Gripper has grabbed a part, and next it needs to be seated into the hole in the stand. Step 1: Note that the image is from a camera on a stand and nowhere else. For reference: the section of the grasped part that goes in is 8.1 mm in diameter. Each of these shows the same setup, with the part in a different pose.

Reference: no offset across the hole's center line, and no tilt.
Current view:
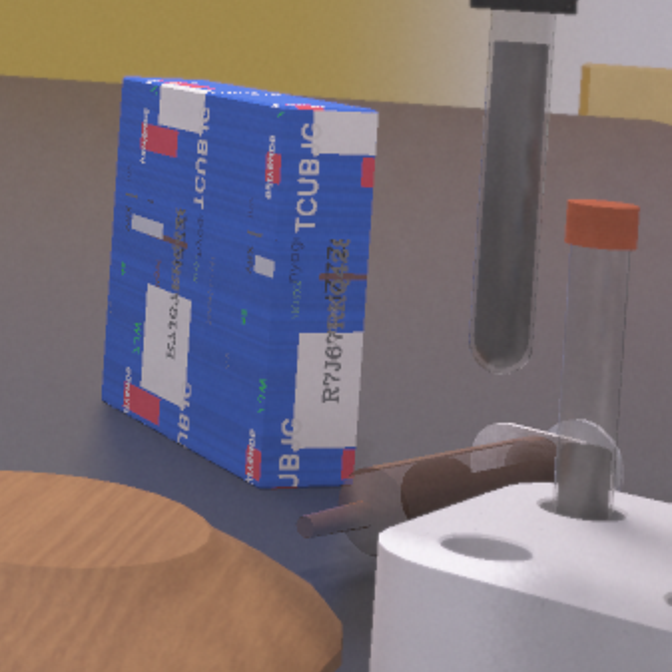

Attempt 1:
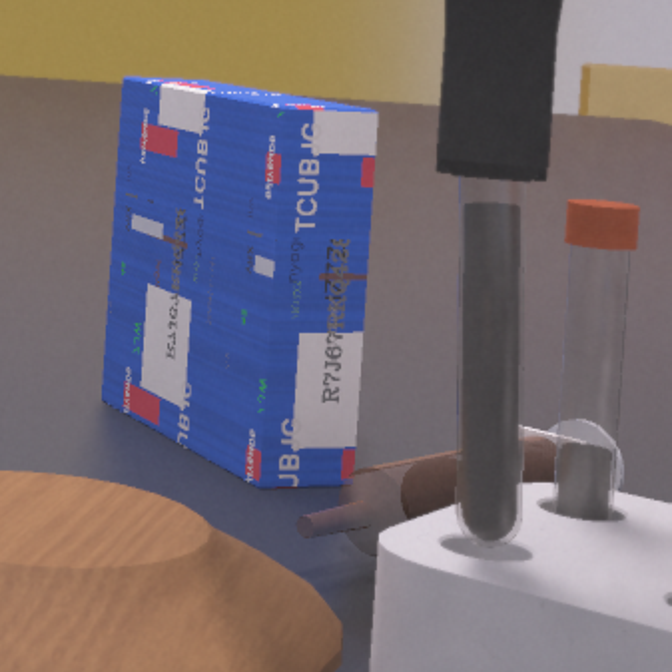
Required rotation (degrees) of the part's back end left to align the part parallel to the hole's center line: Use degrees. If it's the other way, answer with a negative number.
-3
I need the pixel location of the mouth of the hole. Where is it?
(486, 547)
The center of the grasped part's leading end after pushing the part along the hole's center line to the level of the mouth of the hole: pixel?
(487, 563)

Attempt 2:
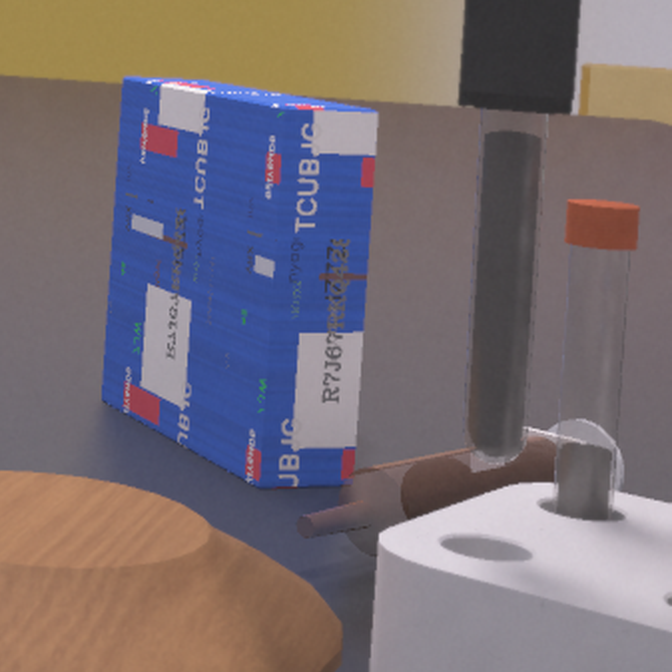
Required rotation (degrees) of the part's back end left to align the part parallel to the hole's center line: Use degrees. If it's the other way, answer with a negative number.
0
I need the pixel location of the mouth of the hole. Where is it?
(486, 547)
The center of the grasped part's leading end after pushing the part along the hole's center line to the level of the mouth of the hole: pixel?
(487, 550)

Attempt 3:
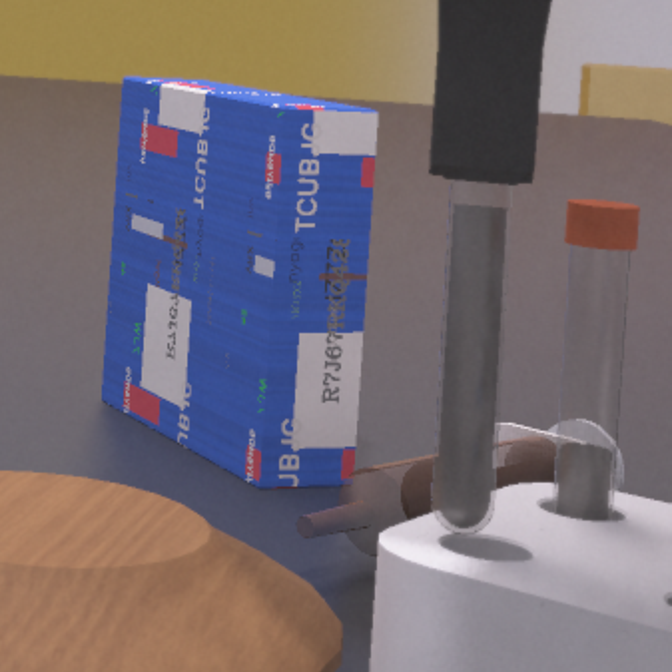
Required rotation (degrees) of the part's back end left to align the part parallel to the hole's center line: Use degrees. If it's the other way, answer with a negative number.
-1
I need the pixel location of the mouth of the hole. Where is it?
(486, 547)
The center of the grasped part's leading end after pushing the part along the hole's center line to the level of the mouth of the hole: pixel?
(460, 538)
